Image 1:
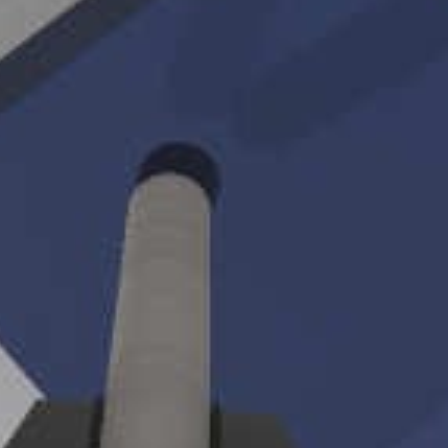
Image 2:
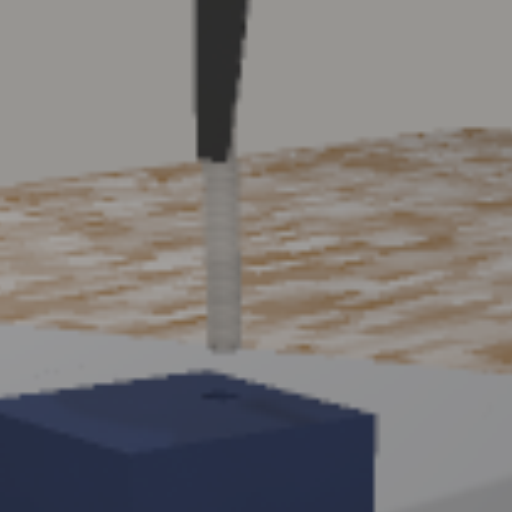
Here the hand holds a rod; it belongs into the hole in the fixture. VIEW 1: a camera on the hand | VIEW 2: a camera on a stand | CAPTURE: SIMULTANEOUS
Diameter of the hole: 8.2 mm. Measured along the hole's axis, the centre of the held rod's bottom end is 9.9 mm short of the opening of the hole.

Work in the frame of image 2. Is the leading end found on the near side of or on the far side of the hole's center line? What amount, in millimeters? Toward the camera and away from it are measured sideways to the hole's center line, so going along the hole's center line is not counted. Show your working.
Image 2: leading end at (225, 350), hole at (220, 396)
Image 1: leading end at (169, 207), hole at (178, 182)
Let g be the gap along the axis, d the offset away from image 2's camera, and s the offset to the right in image 2
s ≈ 0.7 mm
In image 2 it looks 9.8 mm out along the axis: 0.98 g + 0.2 d = 9.8
In image 1 it looks -0.6 mm across the axis (right is positive): -1.0 d - 0.02 s = -0.6
Solving: g = 9.9 mm, d = 0.6 mm
So: Far side, 0.6 mm
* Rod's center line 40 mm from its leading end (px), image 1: (156, 415)
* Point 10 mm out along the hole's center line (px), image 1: (176, 215)
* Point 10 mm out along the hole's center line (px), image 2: (222, 350)
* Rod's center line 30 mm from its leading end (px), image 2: (221, 212)
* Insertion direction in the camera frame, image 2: [-0.04, 1.00, 0.06]
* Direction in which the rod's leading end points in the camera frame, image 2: [0.02, 1.00, 0.06]
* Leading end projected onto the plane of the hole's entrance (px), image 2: (223, 395)
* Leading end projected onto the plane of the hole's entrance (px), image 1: (172, 176)
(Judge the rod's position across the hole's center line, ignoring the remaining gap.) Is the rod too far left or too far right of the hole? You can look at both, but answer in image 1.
left
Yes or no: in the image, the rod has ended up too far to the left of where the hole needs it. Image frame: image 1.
Yes
